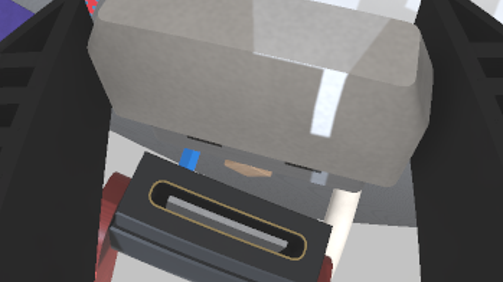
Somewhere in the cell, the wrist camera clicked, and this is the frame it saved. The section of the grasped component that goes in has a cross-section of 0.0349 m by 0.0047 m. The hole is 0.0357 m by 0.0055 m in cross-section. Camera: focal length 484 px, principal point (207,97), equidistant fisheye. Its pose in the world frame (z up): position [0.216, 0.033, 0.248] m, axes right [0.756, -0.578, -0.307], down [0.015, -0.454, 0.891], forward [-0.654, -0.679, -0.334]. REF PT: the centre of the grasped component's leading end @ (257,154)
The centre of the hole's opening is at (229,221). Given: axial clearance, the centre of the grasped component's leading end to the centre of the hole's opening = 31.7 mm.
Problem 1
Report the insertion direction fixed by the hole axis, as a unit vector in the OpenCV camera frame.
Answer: [-0.16, 0.48, 0.86]
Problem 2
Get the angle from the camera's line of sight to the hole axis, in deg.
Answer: 18.4°
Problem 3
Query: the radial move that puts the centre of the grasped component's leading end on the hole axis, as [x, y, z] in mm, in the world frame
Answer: [2.1, -1.4, 2.0]
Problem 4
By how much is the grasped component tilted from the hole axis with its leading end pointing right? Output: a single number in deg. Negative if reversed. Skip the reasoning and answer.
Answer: 14.4
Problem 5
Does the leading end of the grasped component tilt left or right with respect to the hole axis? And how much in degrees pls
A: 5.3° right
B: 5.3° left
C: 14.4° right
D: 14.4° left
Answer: C
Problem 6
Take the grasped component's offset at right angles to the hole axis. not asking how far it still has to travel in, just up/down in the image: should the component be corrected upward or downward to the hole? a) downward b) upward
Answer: a
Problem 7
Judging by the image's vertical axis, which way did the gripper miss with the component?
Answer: Up
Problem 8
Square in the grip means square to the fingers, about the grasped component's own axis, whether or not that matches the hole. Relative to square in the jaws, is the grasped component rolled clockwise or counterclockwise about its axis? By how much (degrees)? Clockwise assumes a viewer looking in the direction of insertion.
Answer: clockwise, 17.6°
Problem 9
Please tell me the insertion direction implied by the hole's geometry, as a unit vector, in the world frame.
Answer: [-0.68, -0.71, 0.19]
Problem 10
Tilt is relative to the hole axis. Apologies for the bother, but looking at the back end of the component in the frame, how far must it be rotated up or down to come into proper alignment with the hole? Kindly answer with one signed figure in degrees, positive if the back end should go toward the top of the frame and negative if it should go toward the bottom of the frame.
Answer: -5.9°
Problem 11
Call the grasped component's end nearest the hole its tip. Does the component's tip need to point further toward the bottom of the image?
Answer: No
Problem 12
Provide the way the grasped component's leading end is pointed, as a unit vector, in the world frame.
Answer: [-0.45, -0.87, 0.21]
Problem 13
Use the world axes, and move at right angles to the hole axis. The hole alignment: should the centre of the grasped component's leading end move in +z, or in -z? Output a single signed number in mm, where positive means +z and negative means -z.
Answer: 2.0
